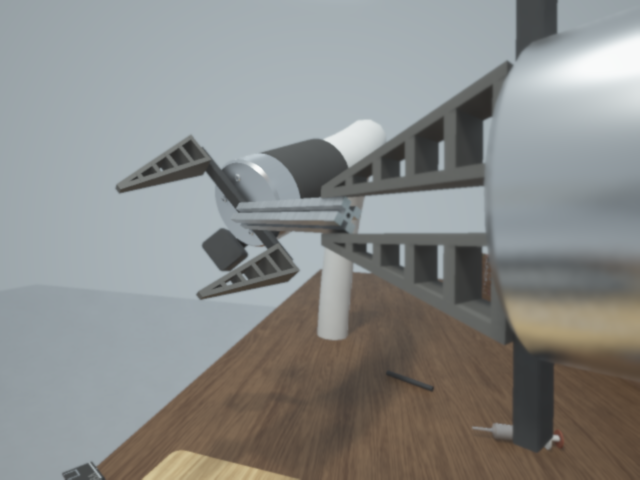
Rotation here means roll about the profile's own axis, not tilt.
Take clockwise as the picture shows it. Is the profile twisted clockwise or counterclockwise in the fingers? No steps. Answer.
clockwise
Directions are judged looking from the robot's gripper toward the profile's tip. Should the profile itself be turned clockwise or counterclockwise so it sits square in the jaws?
counterclockwise
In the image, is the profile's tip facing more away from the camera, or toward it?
away
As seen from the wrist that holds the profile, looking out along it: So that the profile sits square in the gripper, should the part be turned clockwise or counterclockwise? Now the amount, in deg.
30° counterclockwise
